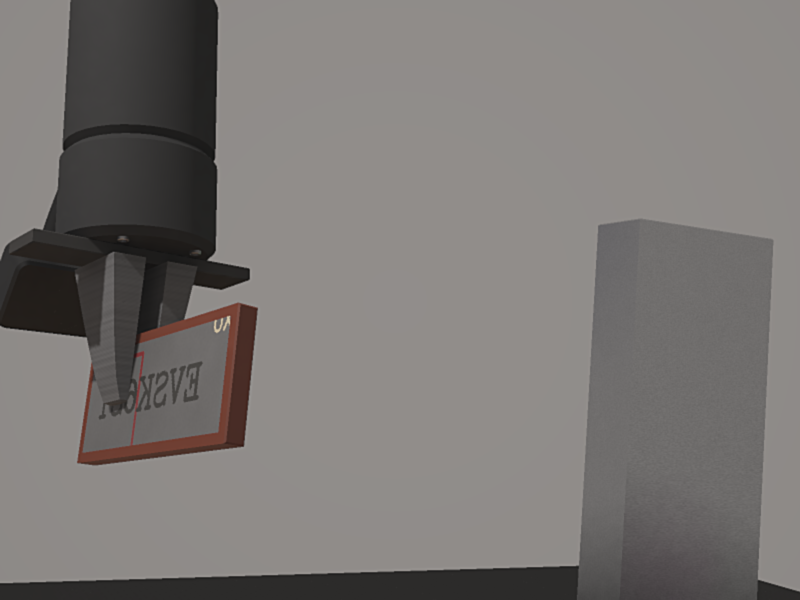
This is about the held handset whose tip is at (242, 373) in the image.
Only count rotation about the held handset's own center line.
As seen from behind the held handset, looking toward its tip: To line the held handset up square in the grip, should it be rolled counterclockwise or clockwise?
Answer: Clockwise
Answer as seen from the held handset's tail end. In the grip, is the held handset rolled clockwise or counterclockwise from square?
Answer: Counterclockwise
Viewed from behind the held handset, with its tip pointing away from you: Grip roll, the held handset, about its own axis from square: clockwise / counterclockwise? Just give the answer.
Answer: Counterclockwise
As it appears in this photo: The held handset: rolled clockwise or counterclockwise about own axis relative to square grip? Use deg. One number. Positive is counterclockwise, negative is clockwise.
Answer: -5.4
